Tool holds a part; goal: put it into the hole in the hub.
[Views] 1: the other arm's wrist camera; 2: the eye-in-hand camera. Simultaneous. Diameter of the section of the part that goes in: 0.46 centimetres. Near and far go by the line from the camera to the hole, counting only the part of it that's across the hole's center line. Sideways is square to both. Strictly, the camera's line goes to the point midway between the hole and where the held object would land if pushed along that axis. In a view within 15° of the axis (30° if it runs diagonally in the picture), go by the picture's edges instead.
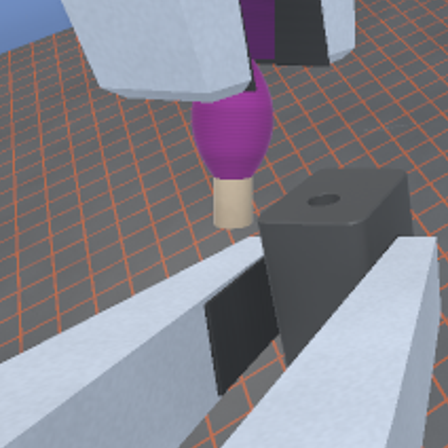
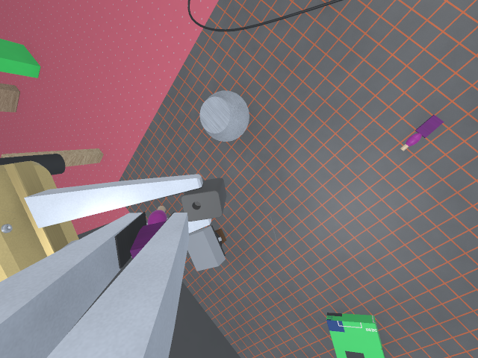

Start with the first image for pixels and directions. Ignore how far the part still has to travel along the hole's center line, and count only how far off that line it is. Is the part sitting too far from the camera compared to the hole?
No
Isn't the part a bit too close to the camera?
Yes
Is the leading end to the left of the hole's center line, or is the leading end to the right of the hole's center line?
left
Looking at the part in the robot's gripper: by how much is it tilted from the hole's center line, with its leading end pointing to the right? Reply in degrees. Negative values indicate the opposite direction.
-10
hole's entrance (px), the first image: (324, 199)
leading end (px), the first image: (233, 224)
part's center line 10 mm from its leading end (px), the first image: (233, 152)
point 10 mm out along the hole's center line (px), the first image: (315, 143)
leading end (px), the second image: (161, 209)
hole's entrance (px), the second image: (196, 205)
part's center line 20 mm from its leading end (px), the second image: (155, 224)
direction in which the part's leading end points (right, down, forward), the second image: [-0.18, -0.27, 0.94]
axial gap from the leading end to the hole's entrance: 5.0 mm
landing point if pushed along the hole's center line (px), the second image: (164, 206)
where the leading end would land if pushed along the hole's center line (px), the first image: (240, 256)
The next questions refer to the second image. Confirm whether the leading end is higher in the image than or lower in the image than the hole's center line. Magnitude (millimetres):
0.5 mm lower
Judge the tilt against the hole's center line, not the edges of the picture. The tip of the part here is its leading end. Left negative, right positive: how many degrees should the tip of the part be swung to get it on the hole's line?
11°
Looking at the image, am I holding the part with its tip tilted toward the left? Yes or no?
Yes
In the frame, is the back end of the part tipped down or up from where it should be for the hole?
down
